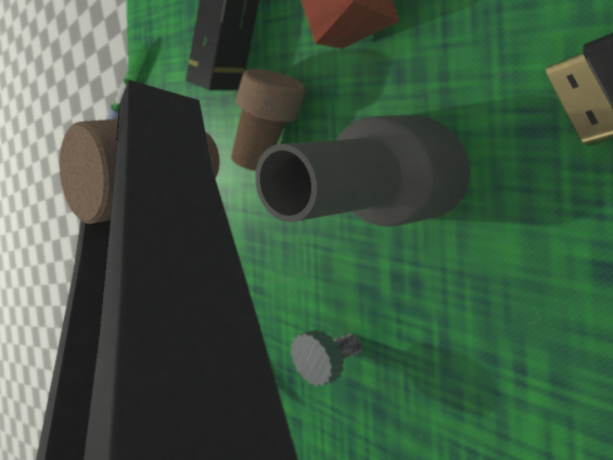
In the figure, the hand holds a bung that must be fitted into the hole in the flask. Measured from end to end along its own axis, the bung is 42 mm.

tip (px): [200, 157]
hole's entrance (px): [284, 182]
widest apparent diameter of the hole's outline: 66 px
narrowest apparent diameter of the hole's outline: 50 px
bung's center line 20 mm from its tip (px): [147, 164]
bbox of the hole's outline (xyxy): [259, 150, 311, 215]
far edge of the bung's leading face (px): [183, 160]
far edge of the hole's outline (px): [260, 184]
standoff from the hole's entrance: 0.023 m
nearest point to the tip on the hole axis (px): [229, 189]
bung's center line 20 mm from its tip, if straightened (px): [148, 162]
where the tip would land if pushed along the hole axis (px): [253, 153]
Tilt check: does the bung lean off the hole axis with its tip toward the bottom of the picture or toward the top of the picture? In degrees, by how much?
2° up
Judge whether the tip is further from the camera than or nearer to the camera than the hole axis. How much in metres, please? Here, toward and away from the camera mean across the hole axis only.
0.011 m further
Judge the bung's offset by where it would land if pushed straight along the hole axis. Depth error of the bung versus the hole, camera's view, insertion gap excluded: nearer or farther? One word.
farther
